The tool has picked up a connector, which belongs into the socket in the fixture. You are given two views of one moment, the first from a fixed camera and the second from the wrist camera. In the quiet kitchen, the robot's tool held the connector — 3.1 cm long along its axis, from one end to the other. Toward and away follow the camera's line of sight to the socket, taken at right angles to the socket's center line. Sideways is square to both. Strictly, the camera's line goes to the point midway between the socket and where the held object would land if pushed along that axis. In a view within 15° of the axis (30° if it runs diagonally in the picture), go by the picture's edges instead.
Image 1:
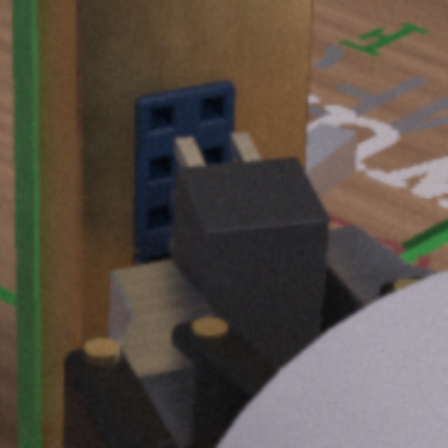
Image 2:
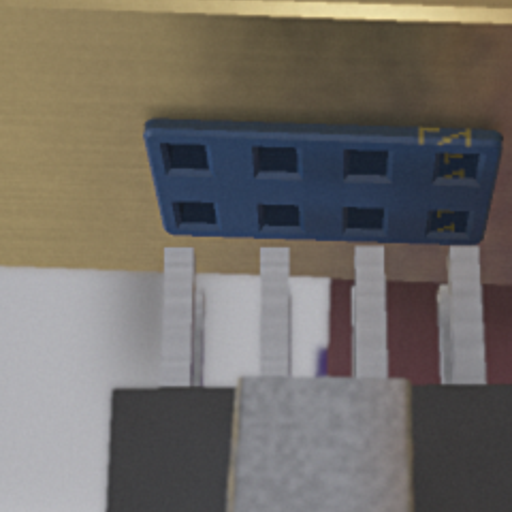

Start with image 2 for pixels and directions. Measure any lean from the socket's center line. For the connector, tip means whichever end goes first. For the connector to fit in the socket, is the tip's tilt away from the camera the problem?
No
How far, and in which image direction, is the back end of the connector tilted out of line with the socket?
3° to the right
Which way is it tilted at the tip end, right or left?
left
